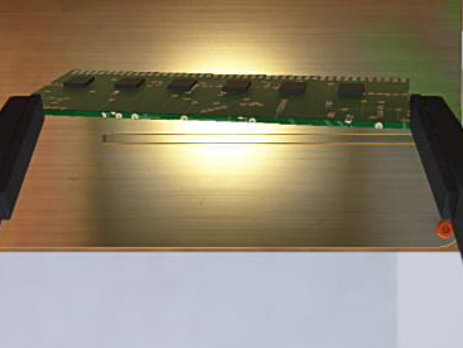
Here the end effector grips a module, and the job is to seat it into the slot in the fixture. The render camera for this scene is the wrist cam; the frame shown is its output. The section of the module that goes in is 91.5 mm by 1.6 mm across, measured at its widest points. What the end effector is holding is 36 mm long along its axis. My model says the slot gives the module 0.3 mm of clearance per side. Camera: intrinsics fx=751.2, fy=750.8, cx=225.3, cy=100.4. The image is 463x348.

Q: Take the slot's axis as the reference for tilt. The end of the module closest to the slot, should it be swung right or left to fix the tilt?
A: It should be swung left.
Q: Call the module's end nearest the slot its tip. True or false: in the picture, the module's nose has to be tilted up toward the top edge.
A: False
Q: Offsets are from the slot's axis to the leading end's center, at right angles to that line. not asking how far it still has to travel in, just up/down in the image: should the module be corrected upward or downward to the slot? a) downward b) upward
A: a
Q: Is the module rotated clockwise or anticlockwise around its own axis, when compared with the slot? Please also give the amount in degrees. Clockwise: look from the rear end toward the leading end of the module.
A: 0.0°
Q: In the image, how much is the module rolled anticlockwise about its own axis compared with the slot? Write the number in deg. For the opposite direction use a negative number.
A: 0.0
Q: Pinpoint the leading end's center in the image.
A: (232, 76)
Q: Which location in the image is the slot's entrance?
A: (262, 139)
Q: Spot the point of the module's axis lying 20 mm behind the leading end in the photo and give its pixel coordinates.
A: (213, 97)
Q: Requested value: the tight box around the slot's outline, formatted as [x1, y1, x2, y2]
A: [108, 135, 416, 142]
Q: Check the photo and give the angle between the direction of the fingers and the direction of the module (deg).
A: 21.2
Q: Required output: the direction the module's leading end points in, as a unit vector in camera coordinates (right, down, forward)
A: [0.23, -0.29, 0.93]
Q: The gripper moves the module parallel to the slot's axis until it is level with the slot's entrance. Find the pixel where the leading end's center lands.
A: (231, 79)
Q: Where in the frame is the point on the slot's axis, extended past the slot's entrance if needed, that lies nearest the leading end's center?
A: (266, 140)
